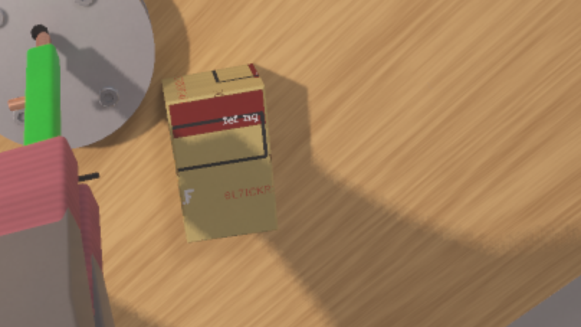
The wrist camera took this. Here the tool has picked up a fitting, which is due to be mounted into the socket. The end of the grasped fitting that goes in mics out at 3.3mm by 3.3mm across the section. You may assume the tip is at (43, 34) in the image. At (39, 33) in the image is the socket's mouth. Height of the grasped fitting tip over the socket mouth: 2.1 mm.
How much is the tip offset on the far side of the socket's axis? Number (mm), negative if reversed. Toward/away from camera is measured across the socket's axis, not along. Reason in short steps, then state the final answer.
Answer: Tip at (43, 34), socket at (39, 33)
Gap along the axis ≈ 2.1 mm
Pushed straight in, it lands at (44, 31)
Its miss has a component of 2.6 px nearer to the camera
Scale that way ≈ 4.09 px/mm
Offset = 2.6 / 4.09 = 0.6 mm
So: -0.6
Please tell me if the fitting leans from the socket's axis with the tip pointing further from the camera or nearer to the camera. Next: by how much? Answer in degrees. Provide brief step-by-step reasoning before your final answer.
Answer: If it were straight, the fitting would be seen about 16° from end-on
It's seen about 34° from end-on
Its rear end leans 34 - 16 = 18° further from the camera, so its tip points nearer to the camera
So: Nearer, 18°
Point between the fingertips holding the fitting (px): (46, 182)
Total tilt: 20°
